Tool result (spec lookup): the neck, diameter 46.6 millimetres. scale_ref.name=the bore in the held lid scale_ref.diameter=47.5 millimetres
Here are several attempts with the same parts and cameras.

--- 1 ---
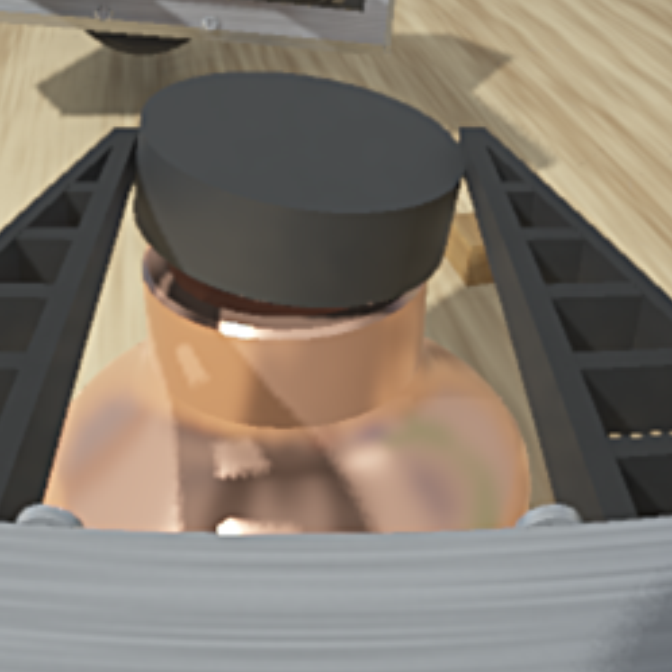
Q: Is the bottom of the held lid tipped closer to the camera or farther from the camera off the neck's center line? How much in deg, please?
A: farther, 1°

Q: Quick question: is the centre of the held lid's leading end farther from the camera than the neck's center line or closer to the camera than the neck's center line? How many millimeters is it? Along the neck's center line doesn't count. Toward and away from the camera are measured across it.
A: farther, 3 mm

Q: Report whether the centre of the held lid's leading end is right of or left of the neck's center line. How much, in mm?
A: right, 1 mm

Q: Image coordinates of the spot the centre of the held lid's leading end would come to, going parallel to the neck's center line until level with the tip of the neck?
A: (290, 244)

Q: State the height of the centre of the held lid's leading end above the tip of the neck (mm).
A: 5 mm

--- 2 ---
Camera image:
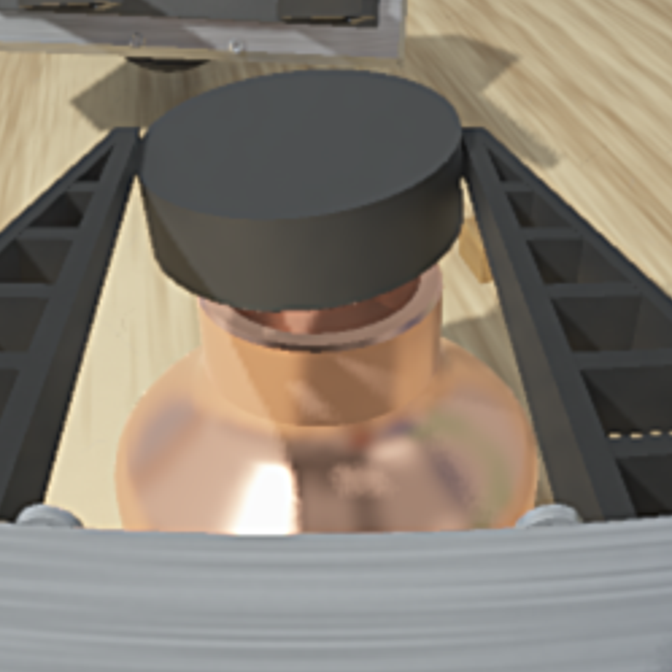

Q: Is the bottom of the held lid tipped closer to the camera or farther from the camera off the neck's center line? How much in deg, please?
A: farther, 2°

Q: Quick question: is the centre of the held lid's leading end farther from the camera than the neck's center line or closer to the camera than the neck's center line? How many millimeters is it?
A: closer, 18 mm

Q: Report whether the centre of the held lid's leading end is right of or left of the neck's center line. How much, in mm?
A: left, 2 mm

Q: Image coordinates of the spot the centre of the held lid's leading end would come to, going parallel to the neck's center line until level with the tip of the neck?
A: (311, 331)

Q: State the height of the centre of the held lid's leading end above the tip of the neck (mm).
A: 22 mm

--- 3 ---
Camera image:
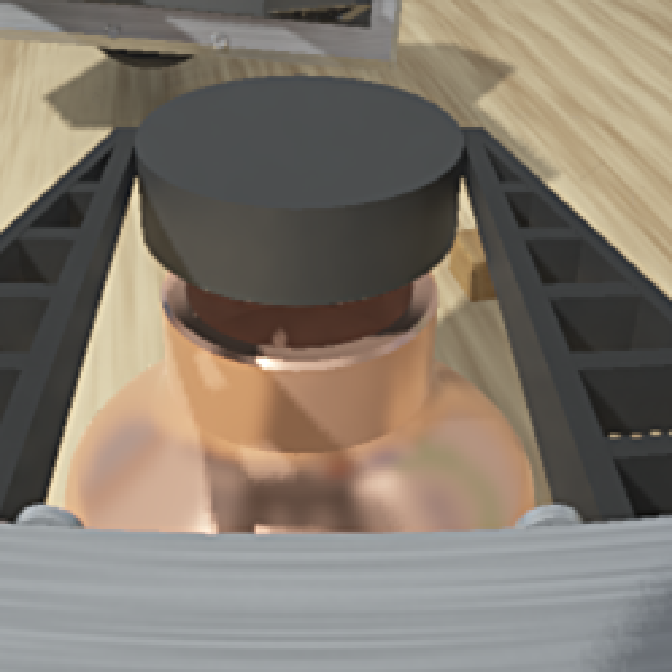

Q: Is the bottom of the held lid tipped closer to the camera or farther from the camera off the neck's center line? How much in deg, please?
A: 0°

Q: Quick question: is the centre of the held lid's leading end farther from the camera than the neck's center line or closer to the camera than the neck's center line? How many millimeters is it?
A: 0 mm

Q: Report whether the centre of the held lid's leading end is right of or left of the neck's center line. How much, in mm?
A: 0 mm

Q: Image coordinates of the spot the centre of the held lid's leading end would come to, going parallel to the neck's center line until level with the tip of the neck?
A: (299, 282)

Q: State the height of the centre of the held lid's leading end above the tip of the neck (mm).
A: 12 mm
